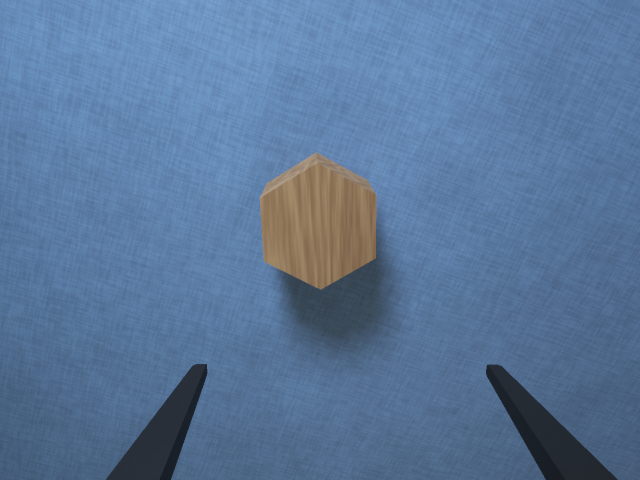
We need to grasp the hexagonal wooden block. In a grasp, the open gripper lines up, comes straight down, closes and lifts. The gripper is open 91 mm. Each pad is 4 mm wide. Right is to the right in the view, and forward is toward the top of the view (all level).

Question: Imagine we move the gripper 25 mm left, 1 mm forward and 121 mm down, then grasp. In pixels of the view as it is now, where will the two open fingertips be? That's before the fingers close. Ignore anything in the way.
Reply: (207, 246) and (368, 247)

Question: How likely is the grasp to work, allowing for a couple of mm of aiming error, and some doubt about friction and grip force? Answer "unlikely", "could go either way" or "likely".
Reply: could go either way

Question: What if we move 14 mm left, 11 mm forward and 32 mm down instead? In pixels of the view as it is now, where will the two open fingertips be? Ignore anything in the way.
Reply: (184, 296) and (423, 297)

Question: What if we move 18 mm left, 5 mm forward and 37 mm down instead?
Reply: (179, 304) and (409, 305)

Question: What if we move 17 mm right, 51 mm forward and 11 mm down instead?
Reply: (258, 208) and (546, 210)

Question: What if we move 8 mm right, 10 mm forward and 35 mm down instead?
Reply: (244, 295) and (477, 296)

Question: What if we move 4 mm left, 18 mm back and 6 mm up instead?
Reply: (194, 426) and (473, 426)

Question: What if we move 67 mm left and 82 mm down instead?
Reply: (103, 274) and (291, 275)

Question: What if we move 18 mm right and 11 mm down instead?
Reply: (265, 349) and (525, 350)
